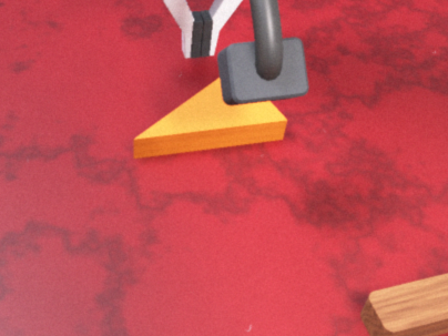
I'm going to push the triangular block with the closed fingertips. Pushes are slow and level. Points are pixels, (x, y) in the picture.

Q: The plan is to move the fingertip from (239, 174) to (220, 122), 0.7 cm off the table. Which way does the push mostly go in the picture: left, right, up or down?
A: up

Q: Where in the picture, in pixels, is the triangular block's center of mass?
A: (219, 116)

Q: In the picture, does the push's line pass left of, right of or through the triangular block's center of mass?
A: Through it

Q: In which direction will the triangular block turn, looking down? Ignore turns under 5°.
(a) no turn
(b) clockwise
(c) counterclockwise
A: a
